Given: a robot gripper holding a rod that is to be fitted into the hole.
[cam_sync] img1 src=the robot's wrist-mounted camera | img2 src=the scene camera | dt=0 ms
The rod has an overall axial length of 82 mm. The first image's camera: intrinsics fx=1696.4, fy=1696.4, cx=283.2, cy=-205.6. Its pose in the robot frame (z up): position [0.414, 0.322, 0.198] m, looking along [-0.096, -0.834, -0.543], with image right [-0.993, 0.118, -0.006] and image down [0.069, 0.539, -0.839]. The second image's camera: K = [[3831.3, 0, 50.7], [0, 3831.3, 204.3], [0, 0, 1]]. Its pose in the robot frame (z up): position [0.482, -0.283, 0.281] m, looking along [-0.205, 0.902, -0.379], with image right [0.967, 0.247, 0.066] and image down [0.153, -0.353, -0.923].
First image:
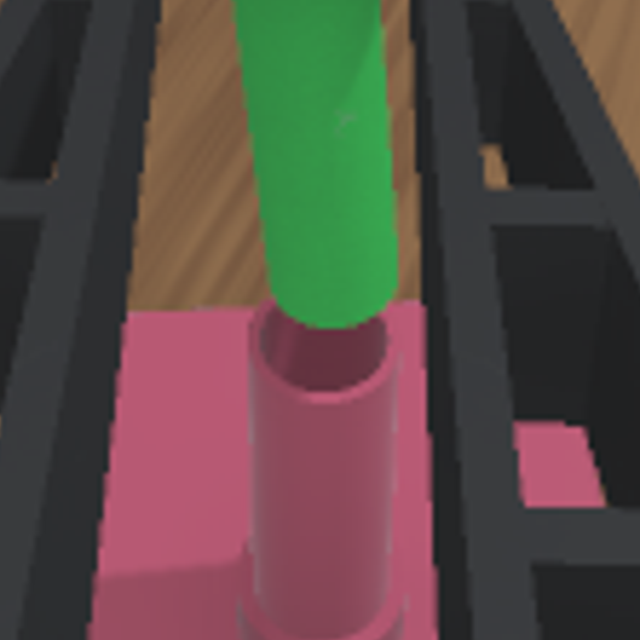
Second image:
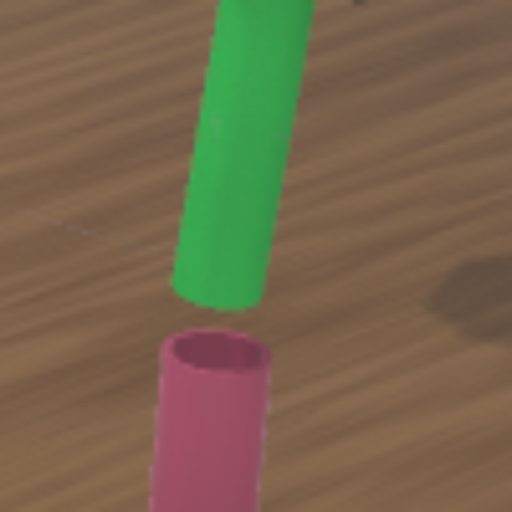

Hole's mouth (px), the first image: x=323, y=338
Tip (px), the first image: x=333, y=275
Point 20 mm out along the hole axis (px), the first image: x=325, y=200
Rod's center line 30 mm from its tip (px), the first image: x=311, y=49
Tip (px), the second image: x=216, y=289
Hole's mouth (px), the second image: x=217, y=351
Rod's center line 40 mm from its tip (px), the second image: x=262, y=28
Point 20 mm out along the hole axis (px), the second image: x=229, y=222
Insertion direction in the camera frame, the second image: [-0.07, 0.92, 0.38]
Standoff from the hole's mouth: 9 mm
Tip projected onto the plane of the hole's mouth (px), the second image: x=211, y=350
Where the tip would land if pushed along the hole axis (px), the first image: x=333, y=338
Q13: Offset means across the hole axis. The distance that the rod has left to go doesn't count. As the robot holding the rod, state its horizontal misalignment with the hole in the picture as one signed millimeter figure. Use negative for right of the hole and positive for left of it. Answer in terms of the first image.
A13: -1 mm
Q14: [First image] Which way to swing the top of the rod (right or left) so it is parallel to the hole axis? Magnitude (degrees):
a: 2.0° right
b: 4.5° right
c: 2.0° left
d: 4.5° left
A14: b
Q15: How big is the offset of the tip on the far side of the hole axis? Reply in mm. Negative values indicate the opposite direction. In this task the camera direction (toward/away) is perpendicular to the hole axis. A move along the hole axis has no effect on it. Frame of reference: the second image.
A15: 0
